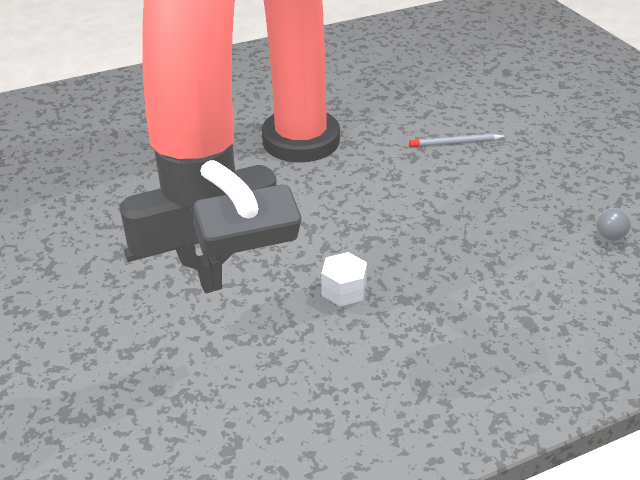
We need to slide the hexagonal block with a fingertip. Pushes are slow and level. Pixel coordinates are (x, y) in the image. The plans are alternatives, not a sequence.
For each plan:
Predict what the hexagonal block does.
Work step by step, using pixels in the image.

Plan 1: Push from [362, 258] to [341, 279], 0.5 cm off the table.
Center of mass: [344, 279]
Looking along the push, its line passes 0.7 cm right of the center of mass.
Pushing on the right turns it counterclockwise.
Answer: It slides, and turns counterclockwise by about 35° (seen from above).

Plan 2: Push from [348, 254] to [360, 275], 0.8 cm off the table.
Center of mass: [344, 279]
Looking along the push, its line passes 1.8 cm left of the center of mass.
Pushing on the left turns it clockwise.
Answer: It slides, and turns clockwise by about 25° (seen from above).

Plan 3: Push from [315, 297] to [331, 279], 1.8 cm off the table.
Center of mass: [344, 279]
Looking along the push, its line passes 0.8 cm left of the center of mass.
Pushing on the left turns it clockwise.
Answer: It slides, and turns clockwise by about 20° (seen from above).

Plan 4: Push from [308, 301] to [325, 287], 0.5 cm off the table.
Center of mass: [344, 279]
Looking along the push, its line passes 1.2 cm left of the center of mass.
Pushing on the left turns it clockwise.
Answer: It slides, and turns clockwise by about 30° (seen from above).

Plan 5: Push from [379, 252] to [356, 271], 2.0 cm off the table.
Center of mass: [344, 279]
Looking along the push, its line passes 0.7 cm left of the center of mass.
Pushing on the left turns it clockwise.
Answer: It slides, and turns clockwise by about 25° (seen from above).

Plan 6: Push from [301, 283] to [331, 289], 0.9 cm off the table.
Center of mass: [344, 279]
Looking along the push, its line passes 1.1 cm right of the center of mass.
Pushing on the right turns it counterclockwise.
Answer: It slides, and turns counterclockwise by about 30° (seen from above).

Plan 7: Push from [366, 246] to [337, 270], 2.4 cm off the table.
Center of mass: [344, 279]
Looking along the push, its line passes 0.6 cm right of the center of mass.
Pushing on the right turns it counterclockwise.
Answer: It slides, and turns counterclockwise by about 30° (seen from above).

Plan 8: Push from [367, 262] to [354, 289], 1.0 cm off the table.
Center of mass: [344, 279]
Looking along the push, its line passes 1.2 cm left of the center of mass.
Pushing on the left turns it clockwise.
Answer: It slides, and turns clockwise by about 35° (seen from above).
